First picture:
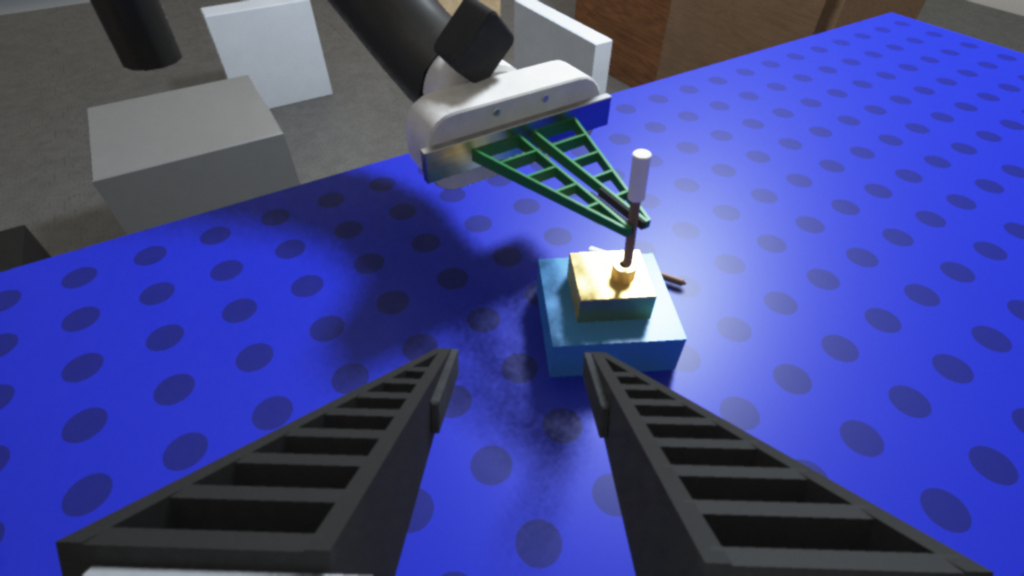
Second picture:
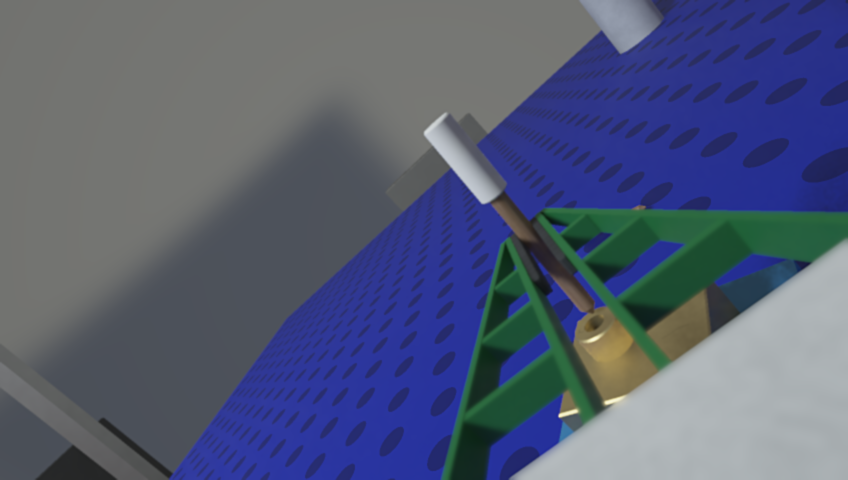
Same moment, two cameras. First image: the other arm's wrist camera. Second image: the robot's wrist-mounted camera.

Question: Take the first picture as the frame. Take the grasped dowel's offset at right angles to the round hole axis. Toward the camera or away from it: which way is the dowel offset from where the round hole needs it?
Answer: Toward

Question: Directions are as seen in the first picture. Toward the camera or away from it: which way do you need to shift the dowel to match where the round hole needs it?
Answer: Away

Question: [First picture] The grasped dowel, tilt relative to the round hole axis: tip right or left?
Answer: right

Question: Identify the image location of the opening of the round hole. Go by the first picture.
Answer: (625, 264)

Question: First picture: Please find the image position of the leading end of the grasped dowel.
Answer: (626, 267)

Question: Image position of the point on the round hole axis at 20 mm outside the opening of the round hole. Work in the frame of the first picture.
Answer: (631, 236)

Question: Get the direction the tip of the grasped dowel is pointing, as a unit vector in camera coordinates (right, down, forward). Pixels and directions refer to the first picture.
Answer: [0.06, 0.71, 0.70]

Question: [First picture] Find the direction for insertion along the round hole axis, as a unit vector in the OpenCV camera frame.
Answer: [-0.01, 0.70, 0.71]

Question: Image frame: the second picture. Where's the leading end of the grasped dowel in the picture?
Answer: (593, 312)

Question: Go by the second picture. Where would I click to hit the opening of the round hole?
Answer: (594, 323)

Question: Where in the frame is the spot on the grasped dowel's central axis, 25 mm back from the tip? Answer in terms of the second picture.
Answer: (540, 248)

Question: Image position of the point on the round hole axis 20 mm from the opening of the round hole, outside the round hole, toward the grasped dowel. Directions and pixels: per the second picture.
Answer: (548, 273)

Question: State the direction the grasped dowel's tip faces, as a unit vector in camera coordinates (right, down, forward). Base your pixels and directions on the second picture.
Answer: [0.65, 0.73, 0.22]

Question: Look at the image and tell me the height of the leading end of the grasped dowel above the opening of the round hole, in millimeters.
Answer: 1.1

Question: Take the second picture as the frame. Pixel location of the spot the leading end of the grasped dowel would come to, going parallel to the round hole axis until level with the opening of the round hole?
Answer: (595, 315)

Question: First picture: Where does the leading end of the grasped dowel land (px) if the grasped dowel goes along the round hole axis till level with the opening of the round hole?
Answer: (626, 268)

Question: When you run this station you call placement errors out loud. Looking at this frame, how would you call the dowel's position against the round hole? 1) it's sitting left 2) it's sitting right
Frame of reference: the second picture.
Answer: 2

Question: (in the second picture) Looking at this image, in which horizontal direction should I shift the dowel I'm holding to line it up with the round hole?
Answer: To the left.
